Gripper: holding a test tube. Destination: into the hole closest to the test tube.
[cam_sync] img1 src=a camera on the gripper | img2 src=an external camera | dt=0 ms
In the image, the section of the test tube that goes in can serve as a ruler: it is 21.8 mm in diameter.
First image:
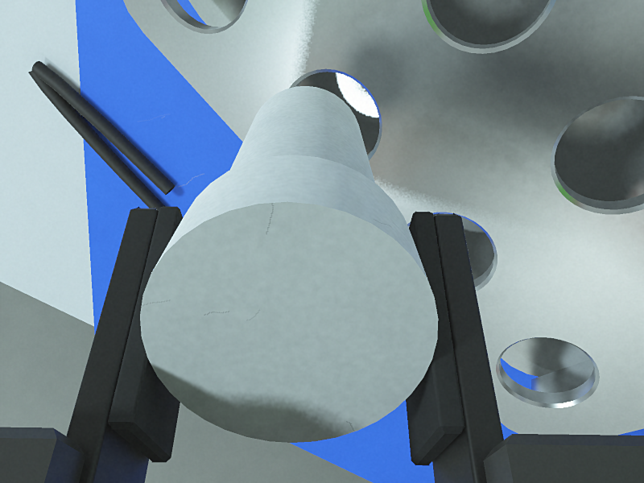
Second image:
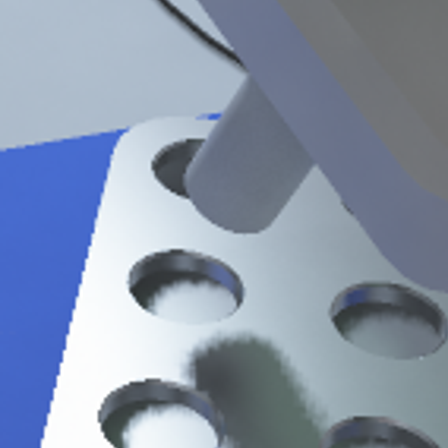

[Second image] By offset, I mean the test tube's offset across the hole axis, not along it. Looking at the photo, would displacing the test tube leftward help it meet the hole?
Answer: Yes
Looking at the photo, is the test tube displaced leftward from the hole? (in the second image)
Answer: No
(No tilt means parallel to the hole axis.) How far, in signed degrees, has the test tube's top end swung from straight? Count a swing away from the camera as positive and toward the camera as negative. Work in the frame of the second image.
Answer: -11°
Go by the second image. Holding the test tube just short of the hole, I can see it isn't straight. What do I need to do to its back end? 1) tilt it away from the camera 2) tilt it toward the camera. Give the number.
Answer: 1
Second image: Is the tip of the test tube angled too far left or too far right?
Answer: Too far left
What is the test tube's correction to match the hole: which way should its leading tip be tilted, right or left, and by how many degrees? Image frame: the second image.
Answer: Right, 18 degrees
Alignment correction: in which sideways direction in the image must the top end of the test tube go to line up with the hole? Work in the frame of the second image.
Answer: Left
